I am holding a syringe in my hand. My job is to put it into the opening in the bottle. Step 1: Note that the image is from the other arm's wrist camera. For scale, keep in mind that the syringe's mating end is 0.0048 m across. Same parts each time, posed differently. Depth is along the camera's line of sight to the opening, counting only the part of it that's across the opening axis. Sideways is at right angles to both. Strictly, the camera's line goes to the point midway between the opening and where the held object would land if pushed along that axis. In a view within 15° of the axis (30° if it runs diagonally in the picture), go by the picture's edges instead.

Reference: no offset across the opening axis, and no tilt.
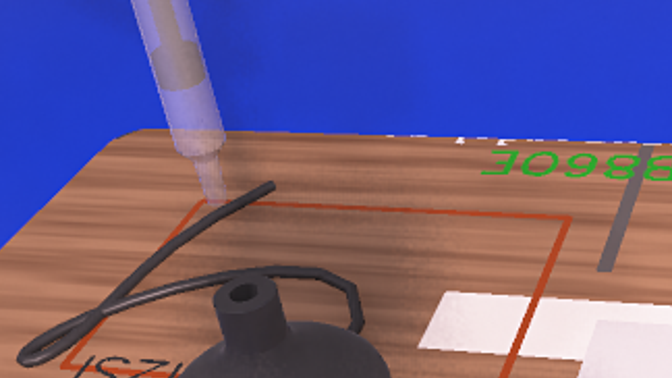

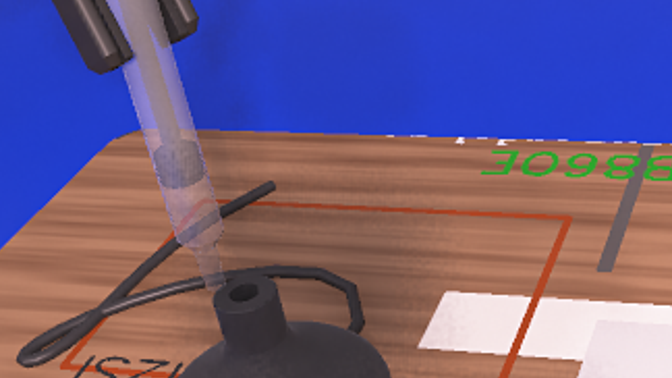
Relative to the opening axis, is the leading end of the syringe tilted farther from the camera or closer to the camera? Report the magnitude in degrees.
0.3° farther

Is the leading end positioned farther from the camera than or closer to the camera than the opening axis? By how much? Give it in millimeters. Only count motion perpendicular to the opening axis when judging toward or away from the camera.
4 mm farther

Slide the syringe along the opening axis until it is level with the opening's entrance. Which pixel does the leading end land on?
(217, 288)

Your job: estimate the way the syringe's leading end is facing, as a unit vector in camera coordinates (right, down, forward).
[0.11, 0.83, 0.55]

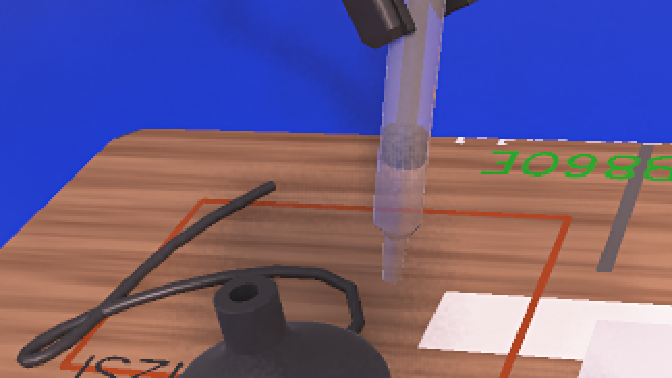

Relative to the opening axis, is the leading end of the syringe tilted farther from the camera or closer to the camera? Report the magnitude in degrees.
0.7° closer

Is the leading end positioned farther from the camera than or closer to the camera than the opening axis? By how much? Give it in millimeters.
12 mm closer

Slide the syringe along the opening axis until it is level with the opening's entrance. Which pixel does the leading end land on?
(393, 289)

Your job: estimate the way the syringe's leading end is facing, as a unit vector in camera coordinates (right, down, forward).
[-0.14, 0.87, 0.48]

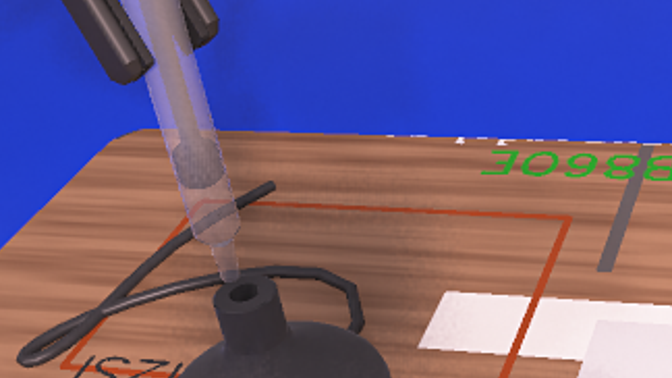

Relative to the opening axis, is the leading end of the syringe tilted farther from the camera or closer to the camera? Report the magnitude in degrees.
7.8° farther

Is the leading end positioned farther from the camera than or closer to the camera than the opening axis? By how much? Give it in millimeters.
4 mm farther

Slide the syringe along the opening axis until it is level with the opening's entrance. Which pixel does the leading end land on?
(233, 285)

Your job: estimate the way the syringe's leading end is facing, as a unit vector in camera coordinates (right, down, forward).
[0.06, 0.75, 0.65]

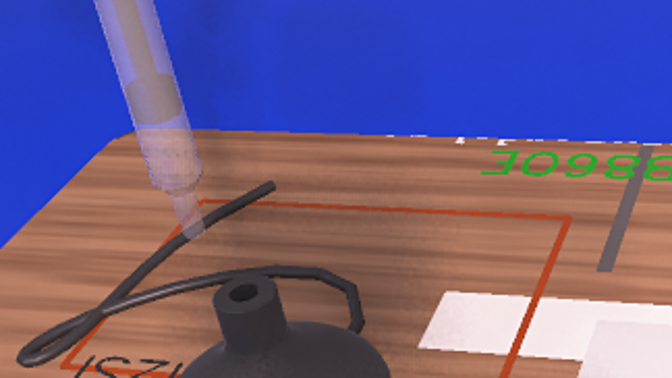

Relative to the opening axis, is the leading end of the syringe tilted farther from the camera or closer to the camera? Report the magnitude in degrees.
0.0°

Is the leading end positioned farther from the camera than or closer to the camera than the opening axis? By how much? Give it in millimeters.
4 mm closer

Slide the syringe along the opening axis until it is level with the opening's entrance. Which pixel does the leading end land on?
(219, 312)

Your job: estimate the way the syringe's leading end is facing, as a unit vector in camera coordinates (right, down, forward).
[0.11, 0.83, 0.55]
